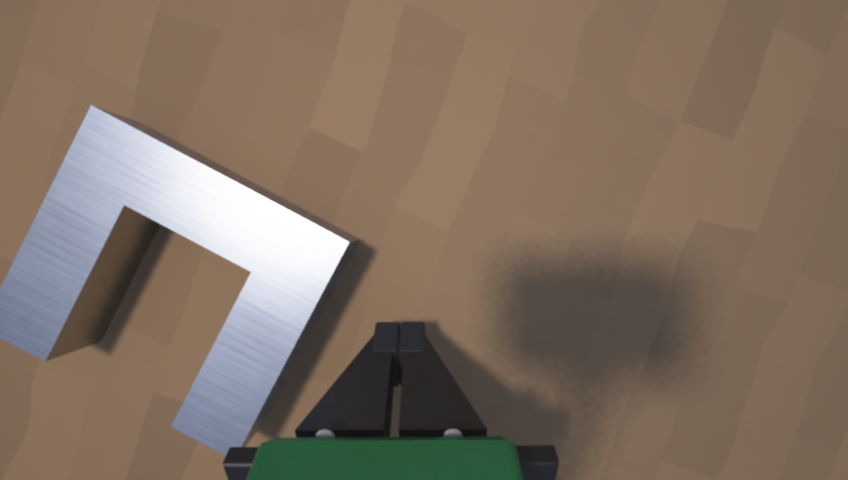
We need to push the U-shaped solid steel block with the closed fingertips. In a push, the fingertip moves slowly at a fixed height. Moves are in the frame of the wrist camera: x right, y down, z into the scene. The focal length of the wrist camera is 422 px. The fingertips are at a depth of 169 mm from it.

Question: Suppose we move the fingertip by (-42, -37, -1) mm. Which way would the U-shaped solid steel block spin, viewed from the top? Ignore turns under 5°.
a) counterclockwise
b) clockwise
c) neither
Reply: a

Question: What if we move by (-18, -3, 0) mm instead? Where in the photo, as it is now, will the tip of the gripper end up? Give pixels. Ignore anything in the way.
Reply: (356, 332)

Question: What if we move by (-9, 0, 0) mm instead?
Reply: (377, 338)

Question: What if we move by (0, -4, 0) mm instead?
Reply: (400, 329)

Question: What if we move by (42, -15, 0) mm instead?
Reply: (505, 300)
